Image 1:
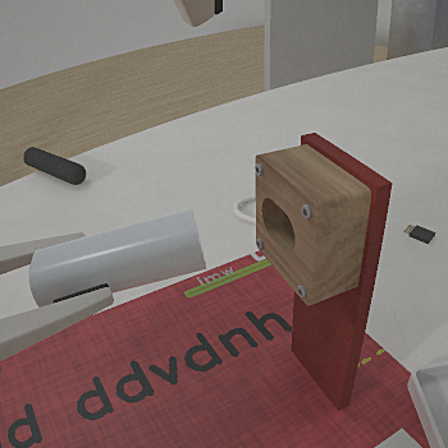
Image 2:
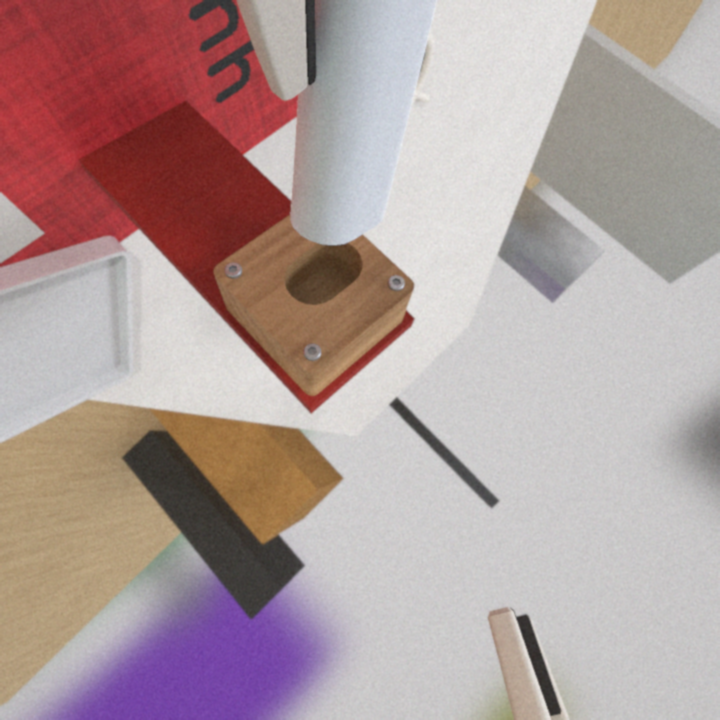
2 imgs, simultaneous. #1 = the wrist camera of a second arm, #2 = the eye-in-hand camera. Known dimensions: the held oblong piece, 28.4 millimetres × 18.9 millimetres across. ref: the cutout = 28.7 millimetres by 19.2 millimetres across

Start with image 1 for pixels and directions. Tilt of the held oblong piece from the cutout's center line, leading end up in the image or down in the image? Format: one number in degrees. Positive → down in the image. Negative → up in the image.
2

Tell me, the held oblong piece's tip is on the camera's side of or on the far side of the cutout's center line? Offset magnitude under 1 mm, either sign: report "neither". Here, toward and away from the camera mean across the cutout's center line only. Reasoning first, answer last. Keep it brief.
Image 1: leading end at (199, 238), cutout at (277, 225)
Image 2: leading end at (338, 214), cutout at (323, 271)
Let g be the gap along the axis, d the offset away from image 1's camera, and s the offset downward in image 1
s ≈ -4.0 mm
In image 1 it looks 30.5 mm out along the axis: 0.91 g + 0.41 d = 30.5
In image 2 it looks 15.2 mm out along the axis: 0.52 g + 0.84 d + 0.14 s = 15.2
Solving: g = 34.8 mm, d = -2.8 mm
Answer: Camera's side

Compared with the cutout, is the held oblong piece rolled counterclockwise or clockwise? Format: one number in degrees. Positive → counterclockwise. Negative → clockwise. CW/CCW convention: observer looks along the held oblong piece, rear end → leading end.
3

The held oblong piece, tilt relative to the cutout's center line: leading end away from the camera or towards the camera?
Towards
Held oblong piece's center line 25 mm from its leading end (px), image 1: (137, 254)
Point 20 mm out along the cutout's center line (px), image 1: (234, 238)
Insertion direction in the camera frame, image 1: [0.88, -0.28, 0.39]
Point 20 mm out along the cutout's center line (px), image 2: (325, 235)
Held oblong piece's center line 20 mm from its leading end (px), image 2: (349, 143)
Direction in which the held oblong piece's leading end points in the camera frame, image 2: [-0.17, 0.59, 0.79]
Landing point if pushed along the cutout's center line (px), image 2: (334, 280)
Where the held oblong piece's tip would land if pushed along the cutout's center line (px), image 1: (277, 215)

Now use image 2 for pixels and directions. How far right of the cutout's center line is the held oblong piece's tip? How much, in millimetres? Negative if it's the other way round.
3.6

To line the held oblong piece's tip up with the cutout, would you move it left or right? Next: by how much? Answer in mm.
3.6 mm left
